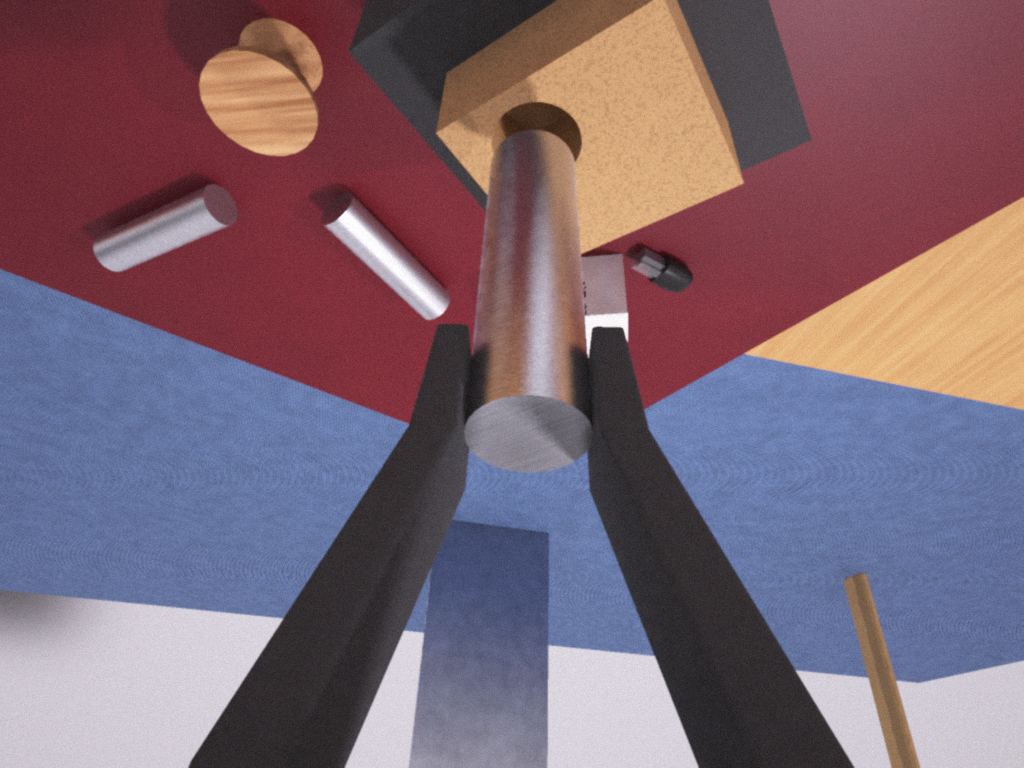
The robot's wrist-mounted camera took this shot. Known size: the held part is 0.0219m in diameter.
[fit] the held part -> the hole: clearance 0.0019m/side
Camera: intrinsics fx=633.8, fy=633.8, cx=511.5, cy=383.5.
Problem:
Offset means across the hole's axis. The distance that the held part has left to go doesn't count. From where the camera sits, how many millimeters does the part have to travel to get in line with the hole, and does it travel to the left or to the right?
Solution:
0.8 mm, to the right

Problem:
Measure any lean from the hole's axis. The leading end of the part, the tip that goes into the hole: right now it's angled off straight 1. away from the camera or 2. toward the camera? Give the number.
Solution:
1

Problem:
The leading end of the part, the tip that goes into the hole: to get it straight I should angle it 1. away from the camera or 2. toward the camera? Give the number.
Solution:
2

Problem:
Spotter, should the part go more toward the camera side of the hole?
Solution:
No

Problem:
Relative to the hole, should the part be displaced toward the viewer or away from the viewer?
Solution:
Away from the viewer

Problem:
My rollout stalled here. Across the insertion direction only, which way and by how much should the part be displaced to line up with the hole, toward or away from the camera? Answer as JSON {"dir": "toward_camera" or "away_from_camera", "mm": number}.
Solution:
{"dir": "away_from_camera", "mm": 6.1}
